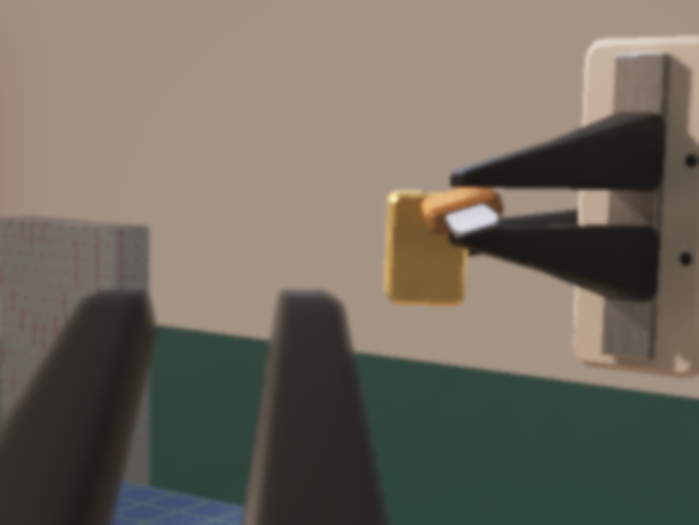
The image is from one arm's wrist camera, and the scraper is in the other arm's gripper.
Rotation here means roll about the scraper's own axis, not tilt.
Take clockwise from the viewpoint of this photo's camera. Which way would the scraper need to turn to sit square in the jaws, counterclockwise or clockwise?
clockwise
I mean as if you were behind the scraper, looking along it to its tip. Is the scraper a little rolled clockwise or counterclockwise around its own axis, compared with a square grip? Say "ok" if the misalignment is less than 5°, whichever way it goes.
clockwise
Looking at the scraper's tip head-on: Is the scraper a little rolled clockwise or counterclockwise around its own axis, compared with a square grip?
counterclockwise
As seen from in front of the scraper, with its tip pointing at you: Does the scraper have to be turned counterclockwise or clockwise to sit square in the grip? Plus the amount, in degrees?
19° clockwise
